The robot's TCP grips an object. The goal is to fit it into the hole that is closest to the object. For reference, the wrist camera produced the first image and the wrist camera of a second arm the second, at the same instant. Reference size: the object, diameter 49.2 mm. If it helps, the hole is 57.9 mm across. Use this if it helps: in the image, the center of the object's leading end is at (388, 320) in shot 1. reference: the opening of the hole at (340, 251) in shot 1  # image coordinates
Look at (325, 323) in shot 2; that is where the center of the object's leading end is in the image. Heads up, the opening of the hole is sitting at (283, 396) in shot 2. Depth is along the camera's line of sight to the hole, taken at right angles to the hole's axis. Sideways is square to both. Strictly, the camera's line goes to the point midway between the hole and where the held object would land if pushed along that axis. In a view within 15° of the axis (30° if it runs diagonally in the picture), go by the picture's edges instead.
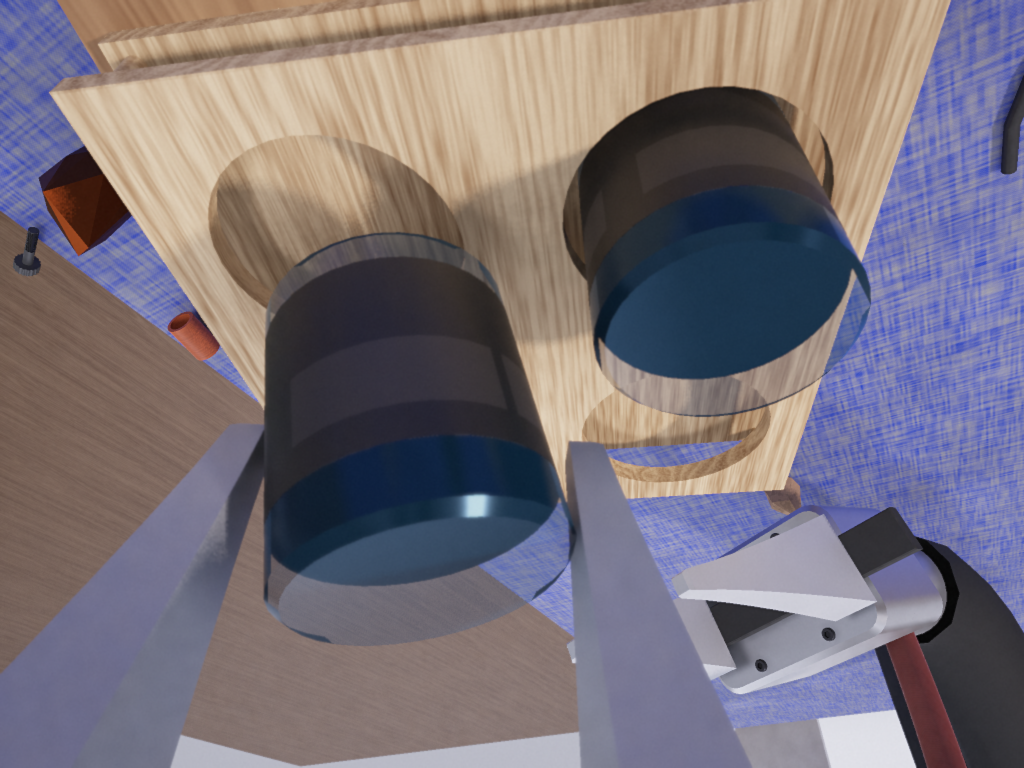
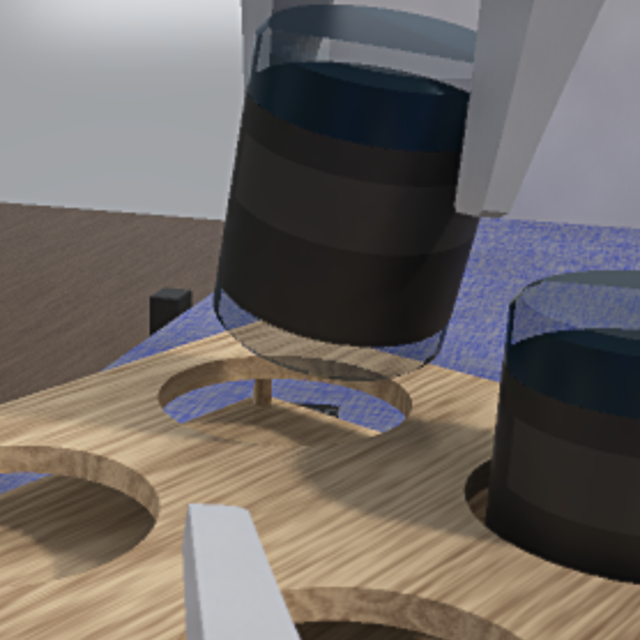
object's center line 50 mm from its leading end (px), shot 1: (421, 530)
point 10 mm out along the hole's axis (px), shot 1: (331, 279)
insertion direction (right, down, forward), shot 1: [0.01, -0.76, 0.65]
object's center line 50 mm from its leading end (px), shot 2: (377, 93)
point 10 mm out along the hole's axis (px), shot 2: (284, 354)
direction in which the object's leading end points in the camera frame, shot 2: [-0.10, 0.83, 0.55]
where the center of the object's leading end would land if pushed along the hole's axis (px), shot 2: (321, 415)
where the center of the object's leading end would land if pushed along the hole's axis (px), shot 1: (400, 258)
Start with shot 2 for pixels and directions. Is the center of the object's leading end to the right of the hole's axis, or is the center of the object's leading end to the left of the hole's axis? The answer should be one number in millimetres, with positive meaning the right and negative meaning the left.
+8.6
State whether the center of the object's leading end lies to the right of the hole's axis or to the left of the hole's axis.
right
